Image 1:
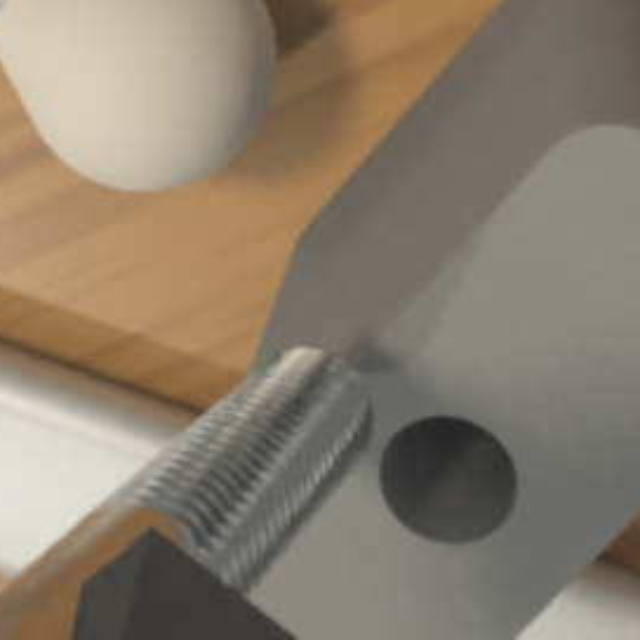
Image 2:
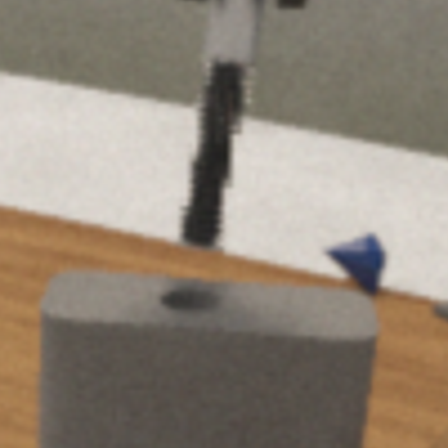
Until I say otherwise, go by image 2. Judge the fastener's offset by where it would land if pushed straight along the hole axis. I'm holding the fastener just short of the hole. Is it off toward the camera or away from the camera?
It's off away from the camera.
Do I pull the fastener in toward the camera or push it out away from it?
Pull it in toward the camera, 13 mm.
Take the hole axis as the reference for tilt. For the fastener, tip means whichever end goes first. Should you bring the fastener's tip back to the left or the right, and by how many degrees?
The right, 6°
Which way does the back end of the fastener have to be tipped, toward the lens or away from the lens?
Toward the lens
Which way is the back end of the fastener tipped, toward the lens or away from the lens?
Away from the lens
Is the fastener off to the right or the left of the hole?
It's off to the right.
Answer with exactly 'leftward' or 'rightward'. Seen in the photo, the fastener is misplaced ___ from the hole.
rightward
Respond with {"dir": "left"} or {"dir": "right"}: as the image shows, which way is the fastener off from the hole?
{"dir": "right"}
